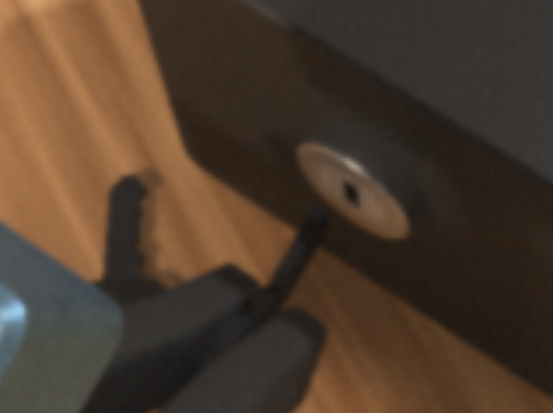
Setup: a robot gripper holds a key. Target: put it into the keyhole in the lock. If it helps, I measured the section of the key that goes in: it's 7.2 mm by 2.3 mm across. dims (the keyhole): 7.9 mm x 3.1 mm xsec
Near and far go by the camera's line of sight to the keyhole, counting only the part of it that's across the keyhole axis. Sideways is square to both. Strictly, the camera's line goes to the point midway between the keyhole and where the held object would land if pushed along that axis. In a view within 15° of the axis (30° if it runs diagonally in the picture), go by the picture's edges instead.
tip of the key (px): [324, 209]
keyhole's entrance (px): [351, 193]
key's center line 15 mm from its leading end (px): [276, 290]
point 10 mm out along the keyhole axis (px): [312, 240]
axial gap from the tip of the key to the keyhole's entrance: 3 mm
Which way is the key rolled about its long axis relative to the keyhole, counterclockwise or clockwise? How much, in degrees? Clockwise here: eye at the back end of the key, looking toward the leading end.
Hard to tell from this view: probably between 12.0° clockwise and 26.0° counterclockwise. I'd look again from closer, or from another side.
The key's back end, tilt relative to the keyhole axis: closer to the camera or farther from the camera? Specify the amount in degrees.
6.7° farther
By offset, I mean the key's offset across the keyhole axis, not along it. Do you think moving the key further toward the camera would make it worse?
No
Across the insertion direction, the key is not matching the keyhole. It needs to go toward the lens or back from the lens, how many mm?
Toward the lens, 7 mm.
